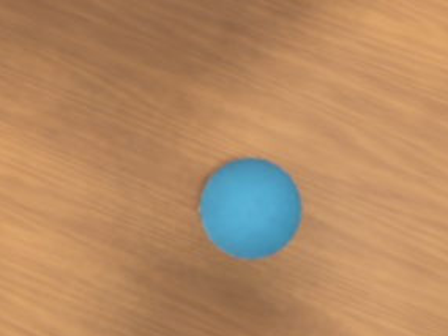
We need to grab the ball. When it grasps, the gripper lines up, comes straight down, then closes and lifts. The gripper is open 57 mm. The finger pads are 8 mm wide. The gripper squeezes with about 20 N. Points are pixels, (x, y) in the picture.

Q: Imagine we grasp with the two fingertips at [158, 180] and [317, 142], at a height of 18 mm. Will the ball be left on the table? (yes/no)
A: yes
